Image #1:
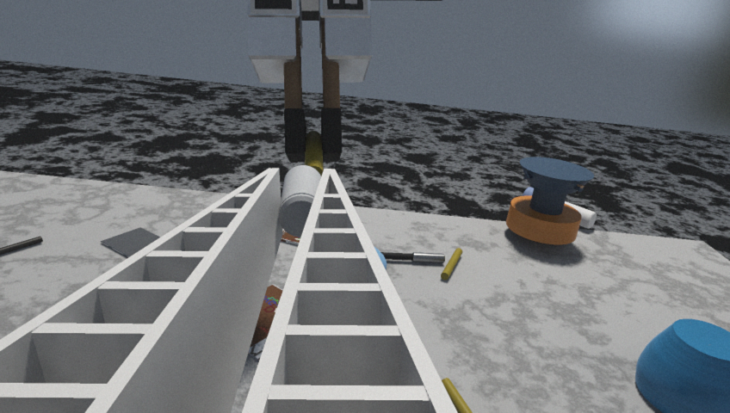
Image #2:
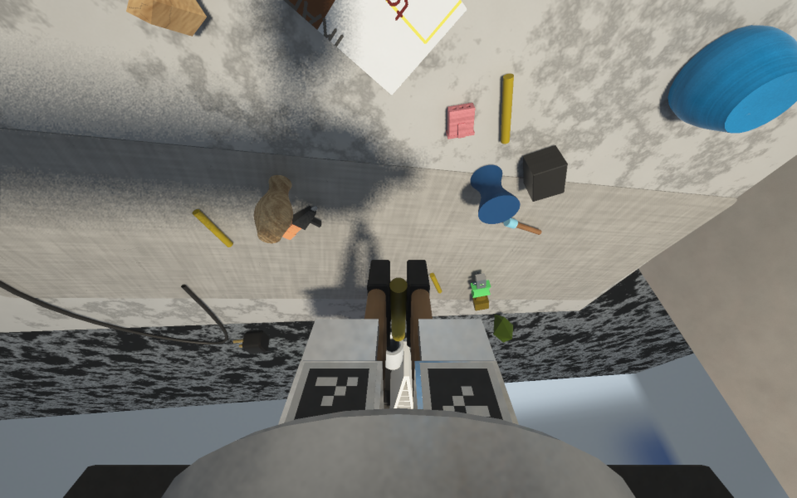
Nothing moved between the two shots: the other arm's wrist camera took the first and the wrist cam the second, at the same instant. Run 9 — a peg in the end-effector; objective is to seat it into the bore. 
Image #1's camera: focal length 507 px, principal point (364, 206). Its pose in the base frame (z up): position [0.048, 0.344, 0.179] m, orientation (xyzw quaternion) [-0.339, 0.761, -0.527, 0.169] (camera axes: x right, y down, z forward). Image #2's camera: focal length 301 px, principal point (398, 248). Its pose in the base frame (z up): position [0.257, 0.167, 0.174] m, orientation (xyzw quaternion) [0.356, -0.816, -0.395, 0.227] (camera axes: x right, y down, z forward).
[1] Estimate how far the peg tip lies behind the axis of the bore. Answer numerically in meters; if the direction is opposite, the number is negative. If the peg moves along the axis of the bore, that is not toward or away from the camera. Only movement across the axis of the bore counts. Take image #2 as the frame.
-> 0.001
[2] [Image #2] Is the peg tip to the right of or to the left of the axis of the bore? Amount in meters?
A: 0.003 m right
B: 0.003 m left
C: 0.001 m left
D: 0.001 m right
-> A
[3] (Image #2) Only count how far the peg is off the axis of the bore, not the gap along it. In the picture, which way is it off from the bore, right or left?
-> right
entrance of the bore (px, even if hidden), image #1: (303, 183)
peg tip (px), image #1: (314, 175)
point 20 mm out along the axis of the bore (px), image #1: (304, 162)
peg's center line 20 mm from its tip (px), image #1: (313, 156)
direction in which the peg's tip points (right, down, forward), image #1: [0.09, 0.38, -0.92]
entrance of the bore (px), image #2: (392, 343)
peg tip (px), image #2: (398, 334)
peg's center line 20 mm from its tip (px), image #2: (398, 315)
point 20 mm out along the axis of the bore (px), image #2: (391, 326)
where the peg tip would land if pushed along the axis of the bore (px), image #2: (398, 342)
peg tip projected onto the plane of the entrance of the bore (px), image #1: (314, 185)
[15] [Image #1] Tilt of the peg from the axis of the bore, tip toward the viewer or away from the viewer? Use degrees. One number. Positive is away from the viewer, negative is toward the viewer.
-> 0
